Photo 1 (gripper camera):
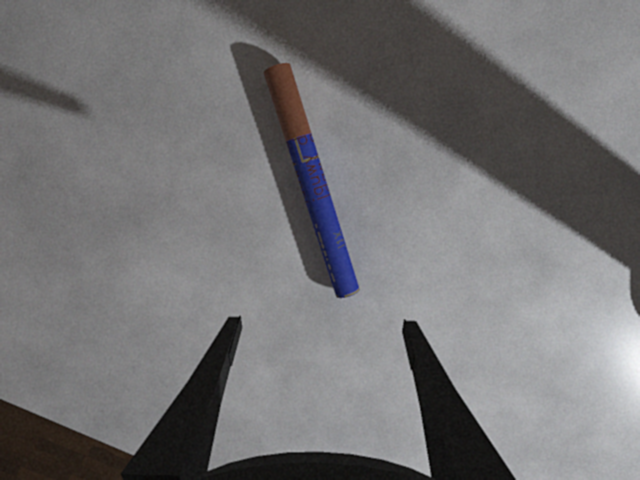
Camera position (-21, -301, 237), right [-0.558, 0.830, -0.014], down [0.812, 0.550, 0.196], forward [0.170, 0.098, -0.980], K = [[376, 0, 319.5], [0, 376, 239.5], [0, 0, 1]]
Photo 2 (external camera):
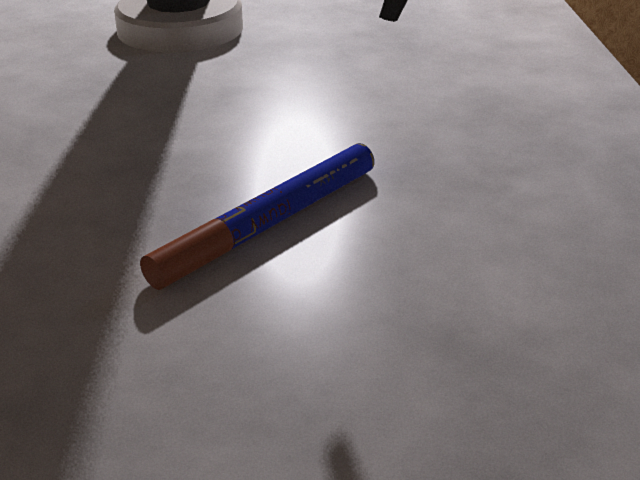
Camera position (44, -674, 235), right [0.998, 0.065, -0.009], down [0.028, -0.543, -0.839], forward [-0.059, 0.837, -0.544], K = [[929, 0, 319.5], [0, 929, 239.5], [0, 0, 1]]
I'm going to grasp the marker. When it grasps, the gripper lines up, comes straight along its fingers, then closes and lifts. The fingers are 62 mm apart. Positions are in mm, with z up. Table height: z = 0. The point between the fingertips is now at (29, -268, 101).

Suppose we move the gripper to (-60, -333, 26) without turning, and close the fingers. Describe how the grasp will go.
The fingers miss it, and close on air.

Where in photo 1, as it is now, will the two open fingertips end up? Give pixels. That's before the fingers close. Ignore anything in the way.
(257, 66) and (375, 68)
